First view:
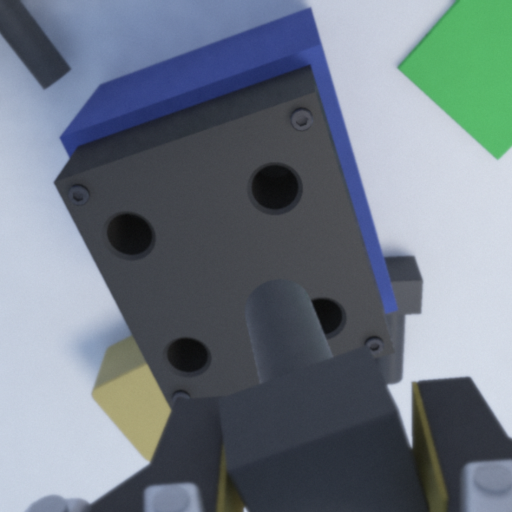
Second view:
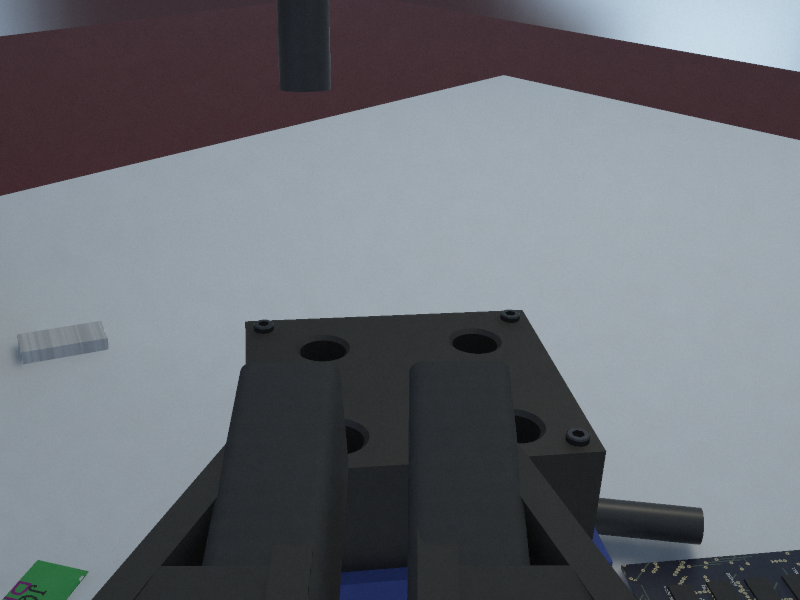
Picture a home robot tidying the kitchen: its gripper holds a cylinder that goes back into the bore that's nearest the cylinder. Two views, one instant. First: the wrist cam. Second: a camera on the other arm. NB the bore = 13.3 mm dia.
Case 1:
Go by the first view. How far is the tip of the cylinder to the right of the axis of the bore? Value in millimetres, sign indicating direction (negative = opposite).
1
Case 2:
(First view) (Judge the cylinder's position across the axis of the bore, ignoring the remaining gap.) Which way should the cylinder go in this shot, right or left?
It should go left.
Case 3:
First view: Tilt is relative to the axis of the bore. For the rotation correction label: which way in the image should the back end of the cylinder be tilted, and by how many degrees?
Left, 8°
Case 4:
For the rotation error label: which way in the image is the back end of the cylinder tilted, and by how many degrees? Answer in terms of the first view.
Right, 8°
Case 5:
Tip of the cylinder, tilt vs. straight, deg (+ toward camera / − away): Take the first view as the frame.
-3°
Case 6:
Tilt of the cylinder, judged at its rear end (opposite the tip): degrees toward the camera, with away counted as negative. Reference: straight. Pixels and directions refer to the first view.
3°
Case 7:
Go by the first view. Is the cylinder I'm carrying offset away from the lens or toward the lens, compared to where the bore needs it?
It's offset toward the lens.
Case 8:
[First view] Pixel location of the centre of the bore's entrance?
(274, 189)
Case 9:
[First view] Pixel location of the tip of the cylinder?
(278, 309)
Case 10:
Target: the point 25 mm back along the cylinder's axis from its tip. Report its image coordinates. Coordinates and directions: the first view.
(299, 377)
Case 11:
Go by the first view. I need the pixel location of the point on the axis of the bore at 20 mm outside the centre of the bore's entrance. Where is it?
(274, 217)
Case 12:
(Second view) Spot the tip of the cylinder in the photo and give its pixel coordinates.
(305, 89)
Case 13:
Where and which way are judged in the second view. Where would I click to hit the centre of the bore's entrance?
(322, 347)
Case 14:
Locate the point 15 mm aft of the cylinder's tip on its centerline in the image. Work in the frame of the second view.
(303, 28)
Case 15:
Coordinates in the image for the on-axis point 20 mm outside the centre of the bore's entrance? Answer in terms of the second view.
(322, 285)
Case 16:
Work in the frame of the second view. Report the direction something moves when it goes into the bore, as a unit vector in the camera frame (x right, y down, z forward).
[-0.03, 0.90, 0.44]
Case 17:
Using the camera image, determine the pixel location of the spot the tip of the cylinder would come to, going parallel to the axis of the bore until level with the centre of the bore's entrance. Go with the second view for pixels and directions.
(308, 345)
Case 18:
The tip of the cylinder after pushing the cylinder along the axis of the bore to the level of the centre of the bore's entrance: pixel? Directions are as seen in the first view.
(277, 174)
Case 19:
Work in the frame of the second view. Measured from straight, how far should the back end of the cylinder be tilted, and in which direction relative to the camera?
8°, toward the camera
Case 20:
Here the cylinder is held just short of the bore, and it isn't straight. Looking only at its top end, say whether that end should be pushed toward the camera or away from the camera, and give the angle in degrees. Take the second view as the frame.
Toward the camera, 8°
